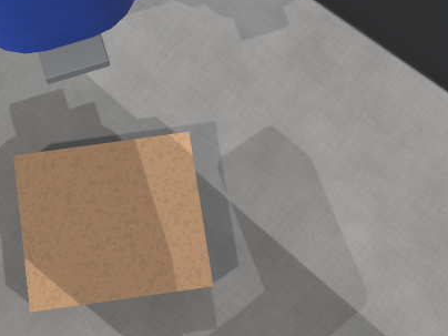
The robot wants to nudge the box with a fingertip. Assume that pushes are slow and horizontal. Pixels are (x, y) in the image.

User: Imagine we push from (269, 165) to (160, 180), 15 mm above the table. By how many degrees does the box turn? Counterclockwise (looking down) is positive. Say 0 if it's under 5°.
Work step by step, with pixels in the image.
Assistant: In the image, it goes mostly left.
The center of mass is at (112, 222).
The push's line passes above the center of mass.
Pushing left, above the center of mass, turns it counterclockwise.
Answer: 13
